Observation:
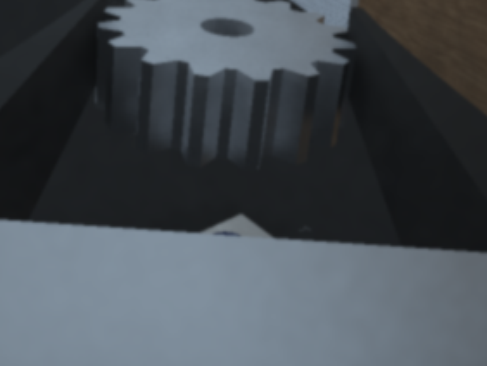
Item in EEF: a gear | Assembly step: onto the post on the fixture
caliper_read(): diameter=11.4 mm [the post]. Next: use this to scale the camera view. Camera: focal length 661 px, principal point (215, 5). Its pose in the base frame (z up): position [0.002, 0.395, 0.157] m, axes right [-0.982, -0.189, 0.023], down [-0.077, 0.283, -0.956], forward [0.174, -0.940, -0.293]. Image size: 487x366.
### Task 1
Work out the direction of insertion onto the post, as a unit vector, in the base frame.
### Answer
[0.00, 0.00, -1.00]
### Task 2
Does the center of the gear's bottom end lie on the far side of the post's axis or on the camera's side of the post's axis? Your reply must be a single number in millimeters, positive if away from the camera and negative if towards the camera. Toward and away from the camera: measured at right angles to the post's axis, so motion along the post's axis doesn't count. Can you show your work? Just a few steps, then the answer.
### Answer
Bottom at (219, 104), post at (225, 245)
Gap along the axis ≈ 28.8 mm
Pushed straight on, it lands at (216, 213)
Its miss has a component of 31.3 px away from the camera
Scale that way ≈ 2.66 px/mm
Offset = 31.3 / 2.66 = 11.8 mm
Final answer: +11.8
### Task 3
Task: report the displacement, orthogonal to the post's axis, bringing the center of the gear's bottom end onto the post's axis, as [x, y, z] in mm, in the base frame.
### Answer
[-4.2, 11.2, 0.0]
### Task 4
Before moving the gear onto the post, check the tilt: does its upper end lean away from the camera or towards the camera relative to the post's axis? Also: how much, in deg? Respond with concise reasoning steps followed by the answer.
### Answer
Bottom at (219, 104)
10 mm back along its center line: (223, 63)
If it were straight, that would be at (220, 63)
The difference has a component of 0.0 px towards the camera
At about 1.69 px/mm, that's 0.0 / 1.69 = 0.0 mm
Its upper end leans asin(0.0 / 10) = 0° that way
Final answer: 0°
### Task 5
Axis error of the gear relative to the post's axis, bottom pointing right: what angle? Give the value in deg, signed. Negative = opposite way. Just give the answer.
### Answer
-4
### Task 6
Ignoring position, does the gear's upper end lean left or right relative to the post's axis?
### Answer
Right
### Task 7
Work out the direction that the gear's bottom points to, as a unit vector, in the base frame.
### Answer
[0.07, 0.01, -1.00]
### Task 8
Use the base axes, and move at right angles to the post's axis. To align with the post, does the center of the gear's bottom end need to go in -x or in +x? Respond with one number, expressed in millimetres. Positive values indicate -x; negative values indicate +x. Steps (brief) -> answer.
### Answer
Move right ≈ 2.3 mm, along [-0.99, -0.16, 0.00]
Move away from the camera ≈ -11.8 mm, along [0.16, -0.99, 0.00]
x: 2.3 × -0.99 + -11.8 × 0.16 = -4.2 mm
Final answer: +4.2
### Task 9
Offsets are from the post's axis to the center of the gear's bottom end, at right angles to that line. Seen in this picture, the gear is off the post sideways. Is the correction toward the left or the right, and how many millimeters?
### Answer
Toward the right, 2.3 mm
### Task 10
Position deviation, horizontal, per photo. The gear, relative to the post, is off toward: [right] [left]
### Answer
Left
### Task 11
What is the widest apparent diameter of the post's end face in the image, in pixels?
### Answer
45
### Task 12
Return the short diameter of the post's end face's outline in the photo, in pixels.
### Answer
28
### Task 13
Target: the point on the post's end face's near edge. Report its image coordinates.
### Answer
(225, 260)
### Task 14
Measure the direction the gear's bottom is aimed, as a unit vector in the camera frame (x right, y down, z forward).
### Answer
[-0.09, 0.95, 0.30]
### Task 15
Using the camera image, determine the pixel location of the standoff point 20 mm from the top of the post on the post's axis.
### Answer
(228, 166)
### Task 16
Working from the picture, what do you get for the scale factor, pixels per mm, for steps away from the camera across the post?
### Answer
2.9
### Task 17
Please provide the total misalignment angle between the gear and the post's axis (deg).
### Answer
4
